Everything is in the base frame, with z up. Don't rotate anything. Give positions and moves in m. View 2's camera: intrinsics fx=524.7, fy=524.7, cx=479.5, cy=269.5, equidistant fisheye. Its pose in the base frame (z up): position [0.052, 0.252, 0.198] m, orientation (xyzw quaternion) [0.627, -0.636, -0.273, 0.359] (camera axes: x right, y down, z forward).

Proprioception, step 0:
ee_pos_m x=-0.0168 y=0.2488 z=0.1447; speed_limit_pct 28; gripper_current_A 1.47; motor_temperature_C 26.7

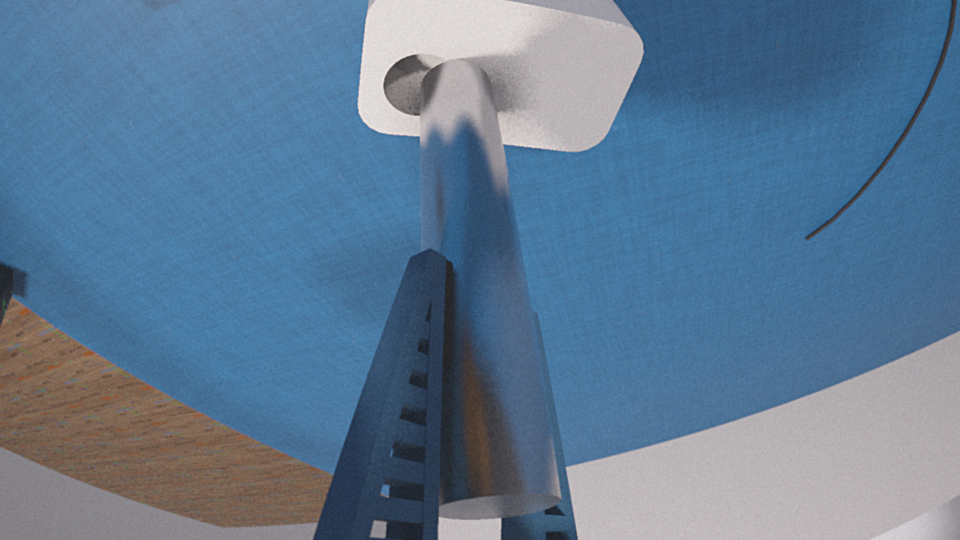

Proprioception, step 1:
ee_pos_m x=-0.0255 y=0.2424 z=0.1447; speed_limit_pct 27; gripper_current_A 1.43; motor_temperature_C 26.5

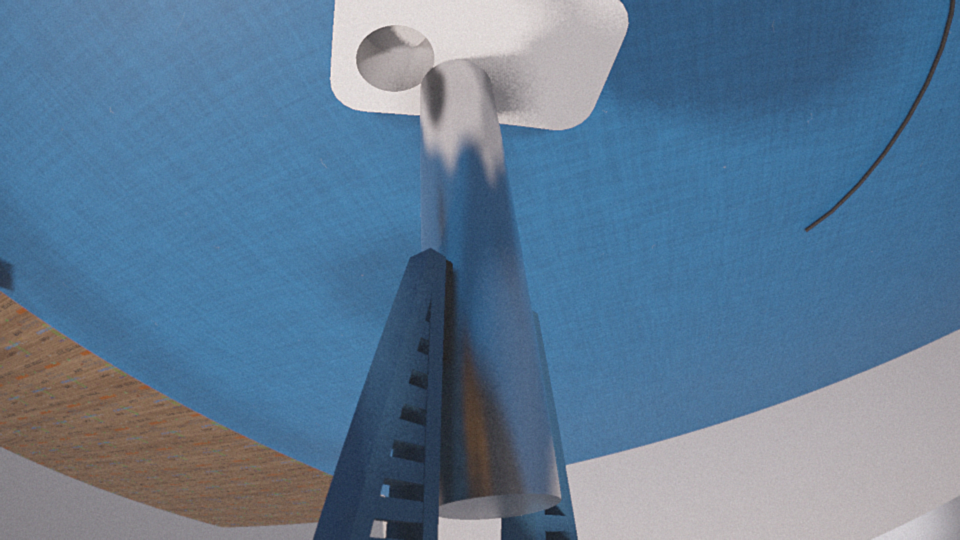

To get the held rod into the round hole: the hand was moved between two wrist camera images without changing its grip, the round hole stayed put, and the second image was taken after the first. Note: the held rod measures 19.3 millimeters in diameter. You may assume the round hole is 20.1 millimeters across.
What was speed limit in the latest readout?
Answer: 27%
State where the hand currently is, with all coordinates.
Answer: x=-0.0255 y=0.2424 z=0.1447
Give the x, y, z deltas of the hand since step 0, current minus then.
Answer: x=-0.0087 y=-0.0064 z=0.0000
